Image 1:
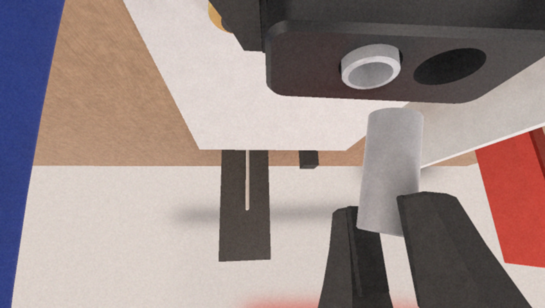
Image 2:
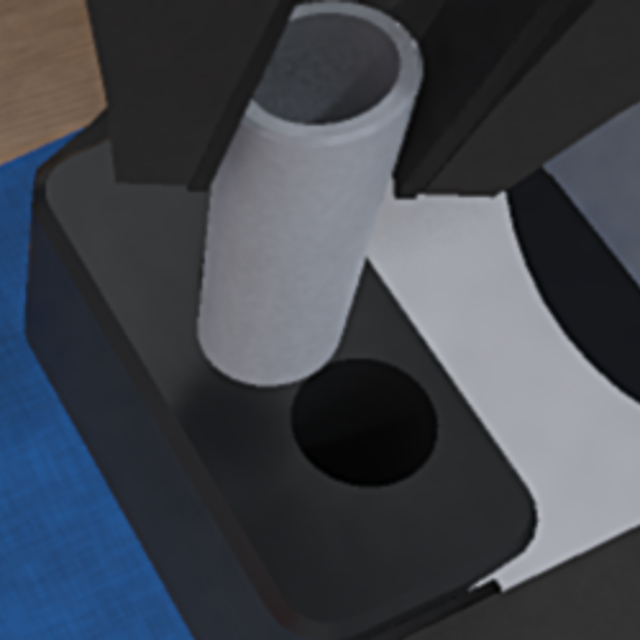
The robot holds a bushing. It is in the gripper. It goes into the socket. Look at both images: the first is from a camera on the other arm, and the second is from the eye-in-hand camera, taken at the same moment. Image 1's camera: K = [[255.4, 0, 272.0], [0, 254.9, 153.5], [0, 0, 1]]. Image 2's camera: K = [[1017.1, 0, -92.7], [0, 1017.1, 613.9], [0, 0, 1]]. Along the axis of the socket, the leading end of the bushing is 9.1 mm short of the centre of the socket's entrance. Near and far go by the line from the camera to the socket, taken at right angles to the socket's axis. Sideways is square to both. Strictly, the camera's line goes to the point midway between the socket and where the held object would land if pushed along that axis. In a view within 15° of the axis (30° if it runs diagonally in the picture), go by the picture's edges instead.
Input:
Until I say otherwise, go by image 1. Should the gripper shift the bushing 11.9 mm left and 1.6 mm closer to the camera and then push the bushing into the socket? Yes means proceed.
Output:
No. That move goes the wrong way. Swing the bushing's back end 9 degrees right, pivoting on its tip. Move the bushing 11.9 mm right and 1.6 mm closer to the camera. Then slide it straight in.
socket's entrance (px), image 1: [447, 68]
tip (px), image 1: [394, 117]
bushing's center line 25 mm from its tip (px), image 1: [385, 221]
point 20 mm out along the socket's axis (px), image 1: [462, 152]
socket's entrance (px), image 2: [363, 421]
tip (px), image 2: [268, 326]
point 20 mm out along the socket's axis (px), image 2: [455, 303]
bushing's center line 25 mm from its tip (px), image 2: [314, 101]
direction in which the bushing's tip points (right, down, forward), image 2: [0.20, 0.35, 0.92]
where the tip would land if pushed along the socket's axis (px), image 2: [244, 376]
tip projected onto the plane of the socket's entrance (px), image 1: [391, 85]

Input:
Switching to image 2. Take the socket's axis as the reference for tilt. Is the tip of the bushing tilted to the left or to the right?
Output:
The tip is tilted to the right.

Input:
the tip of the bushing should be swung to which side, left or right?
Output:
left
